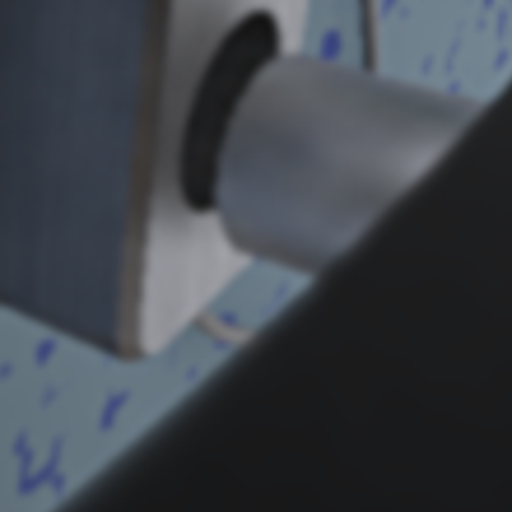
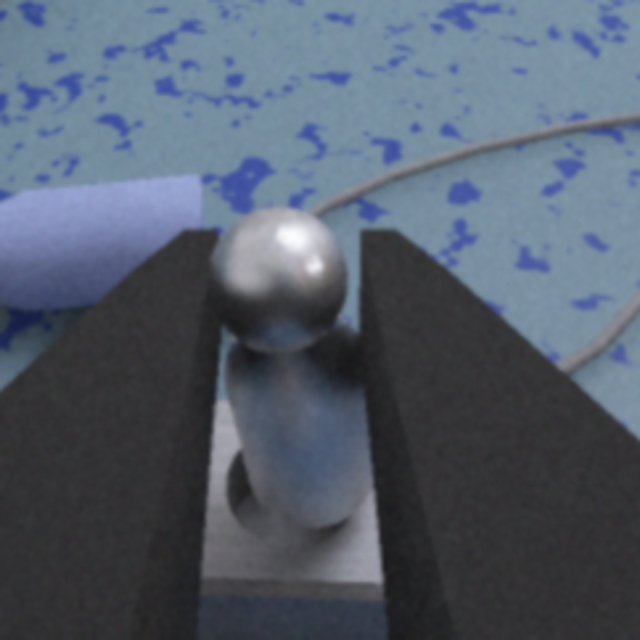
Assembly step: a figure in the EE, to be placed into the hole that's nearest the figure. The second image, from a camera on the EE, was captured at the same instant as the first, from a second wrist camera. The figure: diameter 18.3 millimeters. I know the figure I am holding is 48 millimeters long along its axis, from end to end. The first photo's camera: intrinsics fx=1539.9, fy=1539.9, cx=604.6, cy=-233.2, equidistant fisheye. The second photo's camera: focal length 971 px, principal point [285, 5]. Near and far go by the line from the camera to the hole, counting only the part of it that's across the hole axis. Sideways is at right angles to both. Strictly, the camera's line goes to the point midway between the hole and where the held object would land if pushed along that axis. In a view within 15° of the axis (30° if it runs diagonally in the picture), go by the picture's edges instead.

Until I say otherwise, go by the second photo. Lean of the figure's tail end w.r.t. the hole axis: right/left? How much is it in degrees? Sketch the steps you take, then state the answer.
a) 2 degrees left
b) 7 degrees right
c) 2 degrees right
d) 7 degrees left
Leading end at [313, 463]
30 mm back along its center line: [288, 329]
If it were straight, that would be at [315, 311]
The difference has a component of 27.4 px left
At about 8.13 px/mm, that's 27.4 / 8.13 = 3.4 mm
Its tail end leans asin(3.4 / 30) = 7° that way, so its leading end points right
Answer: d
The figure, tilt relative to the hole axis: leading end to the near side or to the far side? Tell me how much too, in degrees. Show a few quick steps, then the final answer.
If it were straight, the figure would be seen about 35° from end-on
It's seen about 30° from end-on
Its tail end leans 35 - 30 = 5° to the near side, so its leading end points to the far side
Answer: far side, 5 degrees
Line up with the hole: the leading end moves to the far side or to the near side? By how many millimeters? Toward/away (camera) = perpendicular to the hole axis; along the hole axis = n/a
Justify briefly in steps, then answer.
The second photo: leading end at [313, 463], hole at [292, 482]
The first photo: leading end at [269, 153], hole at [233, 111]
Let g be the gap along the axis, d the offset away from the second photo's camera, and s the offset to the right in the second photo
s ≈ 3.0 mm
In the second photo it looks 2.4 mm out along the axis: 0.56 g + 0.83 d - 0.01 s = 2.4
In the first photo it looks 4.1 mm out along the axis: 0.93 g + 0.31 d + 0.19 s = 4.1
Solving: g = 3.6 mm, d = 0.5 mm
Answer: near side, 0.5 mm
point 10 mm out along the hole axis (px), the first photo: [338, 149]
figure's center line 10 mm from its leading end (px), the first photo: [371, 183]
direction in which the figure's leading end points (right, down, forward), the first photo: [-0.94, -0.15, 0.31]
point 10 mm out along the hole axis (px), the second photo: [291, 437]
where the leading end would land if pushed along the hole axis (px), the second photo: [313, 479]
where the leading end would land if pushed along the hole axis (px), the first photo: [232, 139]
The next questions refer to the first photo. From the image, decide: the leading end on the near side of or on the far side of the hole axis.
far side
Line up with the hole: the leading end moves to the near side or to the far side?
near side
